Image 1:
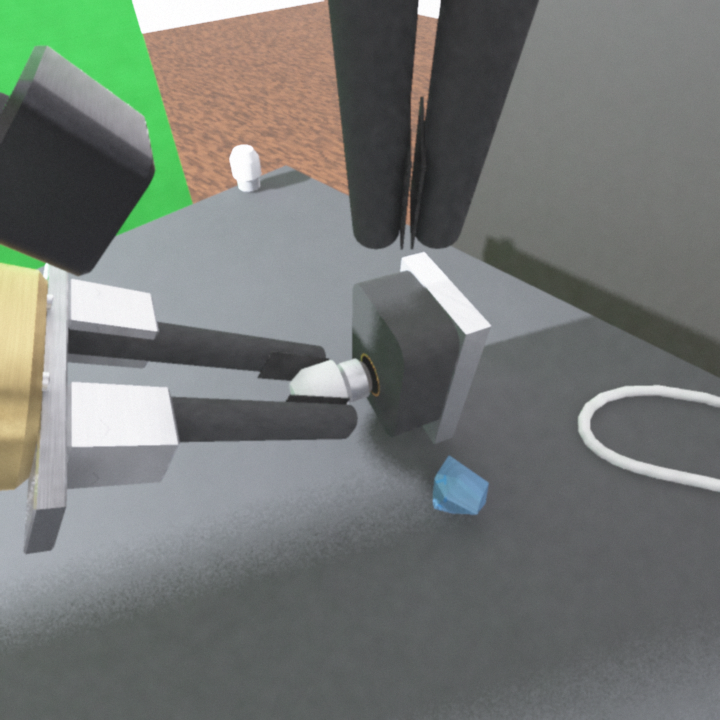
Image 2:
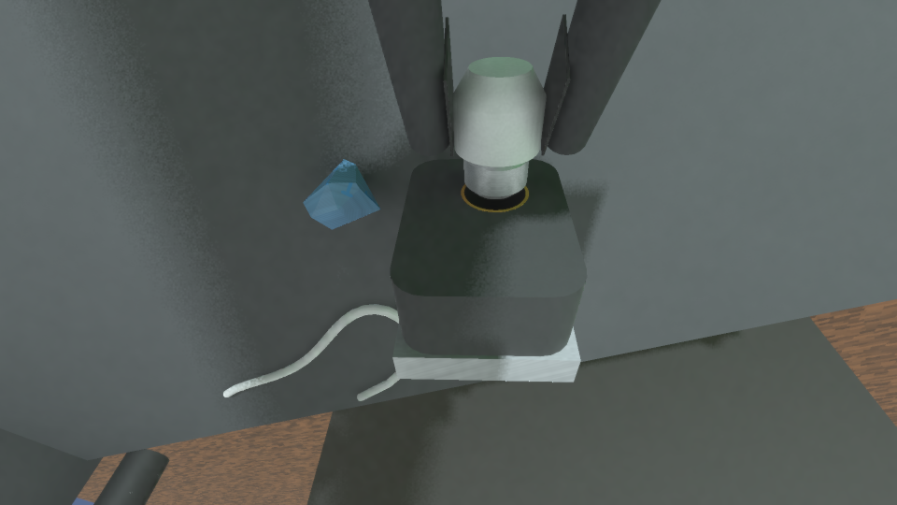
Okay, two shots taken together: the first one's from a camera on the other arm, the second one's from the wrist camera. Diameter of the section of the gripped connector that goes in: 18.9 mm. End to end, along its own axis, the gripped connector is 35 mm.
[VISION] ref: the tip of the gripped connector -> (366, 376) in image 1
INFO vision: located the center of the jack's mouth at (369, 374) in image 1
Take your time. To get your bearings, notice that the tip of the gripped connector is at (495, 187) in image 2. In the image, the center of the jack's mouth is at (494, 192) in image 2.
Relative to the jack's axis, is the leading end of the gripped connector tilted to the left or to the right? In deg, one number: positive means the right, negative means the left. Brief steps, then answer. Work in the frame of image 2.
Leading end at (495, 187)
30 mm back along its center line: (499, 87)
If it were straight, that would be at (499, 87)
The difference has a component of 0.5 px to the left
At about 3.9 px/mm, that's 0.5 / 3.9 = 0.1 mm
Its rear end leans asin(0.1 / 30) = 0° that way
Answer: 0
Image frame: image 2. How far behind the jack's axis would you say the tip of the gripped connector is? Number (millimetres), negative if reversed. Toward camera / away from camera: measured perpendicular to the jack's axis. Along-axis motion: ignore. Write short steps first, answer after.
Image 2: leading end at (495, 187), jack at (494, 192)
Image 1: leading end at (366, 376), jack at (369, 374)
Let g be the gap along the axis, d the offset away from image 2's camera, and s the offset to the right in image 2
s ≈ 0.0 mm
In image 2 it looks 1.5 mm out along the axis: 0.84 g + 0.55 d = 1.5
In image 1 it looks -0.1 mm across the axis (down is positive): 0.54 d - 0.84 s = -0.1
Solving: g = 1.9 mm, d = -0.2 mm
Answer: -0.2
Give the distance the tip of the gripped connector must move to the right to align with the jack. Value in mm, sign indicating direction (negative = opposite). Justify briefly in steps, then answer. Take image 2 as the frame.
Leading end at (495, 187), jack at (494, 192)
Gap along the axis ≈ 1.9 mm
Pushed straight in, it lands at (494, 192)
Its miss has a component of 0.0 px to the right
Scale that way ≈ 3.21 px/mm
Offset = 0.0 / 3.21 = 0.0 mm
Answer: 0.0
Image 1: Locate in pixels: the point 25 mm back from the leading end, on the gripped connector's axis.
(316, 392)
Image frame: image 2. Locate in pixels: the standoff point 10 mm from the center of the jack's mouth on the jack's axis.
(496, 163)
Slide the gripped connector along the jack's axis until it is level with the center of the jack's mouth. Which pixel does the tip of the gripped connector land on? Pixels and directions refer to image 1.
(369, 374)
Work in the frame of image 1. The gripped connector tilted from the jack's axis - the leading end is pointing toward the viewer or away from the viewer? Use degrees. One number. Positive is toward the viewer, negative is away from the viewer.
0
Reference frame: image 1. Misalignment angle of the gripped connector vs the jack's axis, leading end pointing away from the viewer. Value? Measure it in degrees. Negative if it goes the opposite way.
0
